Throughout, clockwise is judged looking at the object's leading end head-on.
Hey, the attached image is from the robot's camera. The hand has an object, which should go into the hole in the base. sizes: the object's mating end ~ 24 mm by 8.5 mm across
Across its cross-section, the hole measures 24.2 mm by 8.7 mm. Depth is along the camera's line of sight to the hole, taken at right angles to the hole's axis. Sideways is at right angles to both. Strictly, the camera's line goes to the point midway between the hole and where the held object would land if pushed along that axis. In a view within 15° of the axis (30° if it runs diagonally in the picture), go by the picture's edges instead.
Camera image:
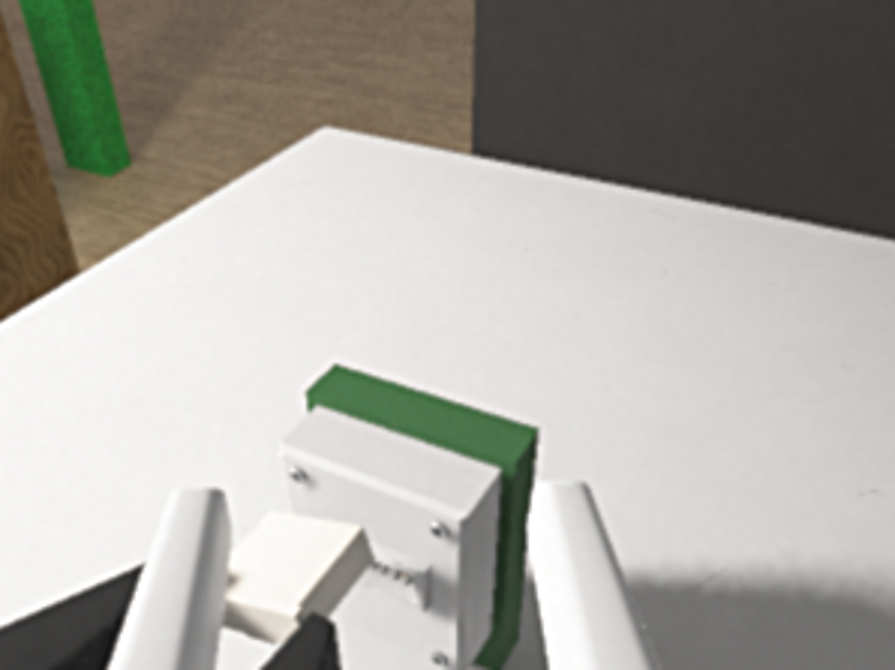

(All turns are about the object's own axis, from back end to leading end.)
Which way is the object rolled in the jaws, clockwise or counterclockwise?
Clockwise
